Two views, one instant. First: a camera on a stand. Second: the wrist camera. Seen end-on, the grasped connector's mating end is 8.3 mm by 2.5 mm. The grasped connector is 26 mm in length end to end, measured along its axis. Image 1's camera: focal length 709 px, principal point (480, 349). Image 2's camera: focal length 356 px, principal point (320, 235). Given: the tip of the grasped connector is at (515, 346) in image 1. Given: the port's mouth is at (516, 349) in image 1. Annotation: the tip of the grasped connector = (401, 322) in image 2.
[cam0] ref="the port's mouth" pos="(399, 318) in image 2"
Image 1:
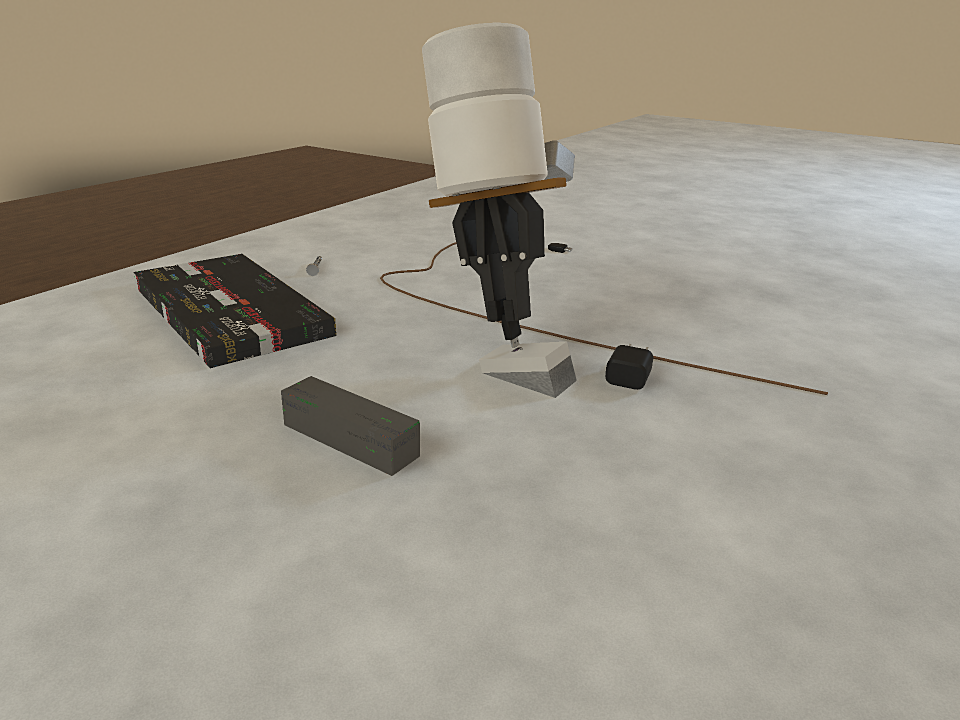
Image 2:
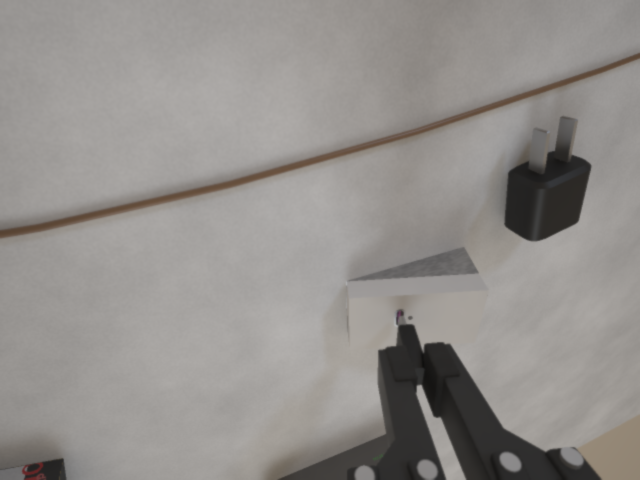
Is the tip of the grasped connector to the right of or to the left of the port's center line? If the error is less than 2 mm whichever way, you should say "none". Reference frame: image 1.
none

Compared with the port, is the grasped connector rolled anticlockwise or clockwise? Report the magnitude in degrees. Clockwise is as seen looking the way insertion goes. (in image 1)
0°

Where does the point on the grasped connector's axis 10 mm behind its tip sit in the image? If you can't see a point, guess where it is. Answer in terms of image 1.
(512, 333)

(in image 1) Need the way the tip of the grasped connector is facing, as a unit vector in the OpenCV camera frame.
[0.24, 0.94, 0.25]

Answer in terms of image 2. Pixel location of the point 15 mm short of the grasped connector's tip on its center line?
(409, 352)

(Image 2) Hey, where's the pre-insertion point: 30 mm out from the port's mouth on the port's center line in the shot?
(418, 382)

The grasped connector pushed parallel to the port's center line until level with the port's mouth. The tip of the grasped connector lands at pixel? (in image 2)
(399, 318)

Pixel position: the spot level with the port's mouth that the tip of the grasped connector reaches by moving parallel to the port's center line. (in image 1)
(516, 349)

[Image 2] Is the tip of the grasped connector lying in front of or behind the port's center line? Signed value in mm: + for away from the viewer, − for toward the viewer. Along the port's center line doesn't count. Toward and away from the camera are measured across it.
0.0
